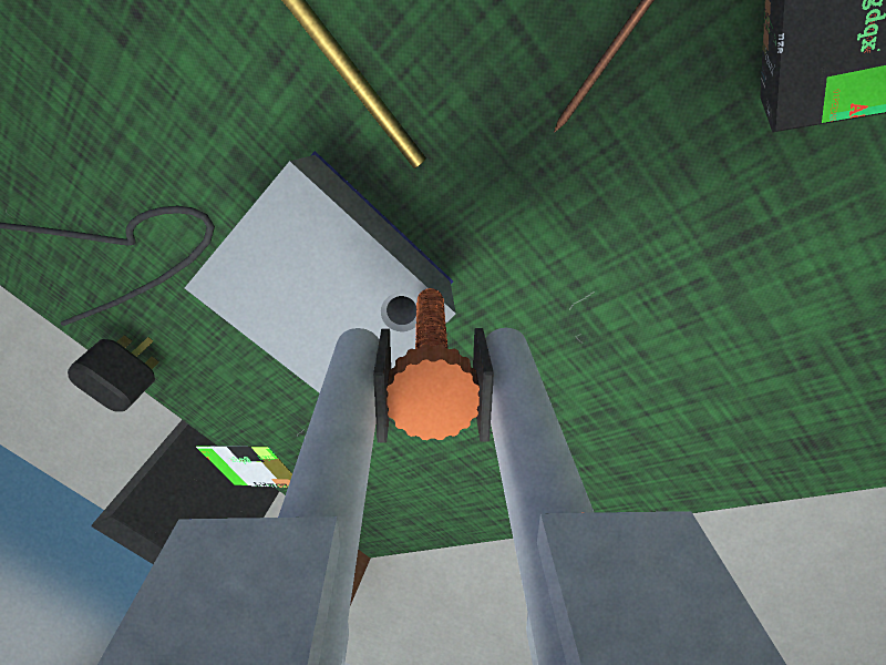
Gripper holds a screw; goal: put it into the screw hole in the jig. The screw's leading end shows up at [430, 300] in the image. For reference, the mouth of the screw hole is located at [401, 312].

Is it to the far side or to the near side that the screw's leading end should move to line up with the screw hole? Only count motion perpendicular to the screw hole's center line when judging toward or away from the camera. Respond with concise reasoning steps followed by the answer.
Tip at [430, 300], screw hole at [401, 312]
Gap along the axis ≈ 0.5 mm
Pushed straight in, it lands at [430, 299]
Its miss has a component of 13.6 px to the near side
Scale that way ≈ 2.59 px/mm
Offset = 13.6 / 2.59 = 5.3 mm
=> far side
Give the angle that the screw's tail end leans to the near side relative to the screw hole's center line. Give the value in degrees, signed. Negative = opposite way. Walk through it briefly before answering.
Tip at [430, 300]
50 mm back along its center line: [432, 369]
If it were straight, that would be at [432, 357]
The difference has a component of 12.3 px to the far side
At about 3.3 px/mm, that's 12.3 / 3.3 = 3.7 mm
Its tail end leans asin(3.7 / 50) = 4° that way, so its tip points to the near side
=> -4
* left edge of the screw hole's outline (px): [386, 311]
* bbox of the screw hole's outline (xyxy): [386, 297, 417, 326]
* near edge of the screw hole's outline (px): [402, 297]
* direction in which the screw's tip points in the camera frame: [-0.03, -0.44, 0.90]
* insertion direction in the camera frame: [-0.04, -0.37, 0.93]
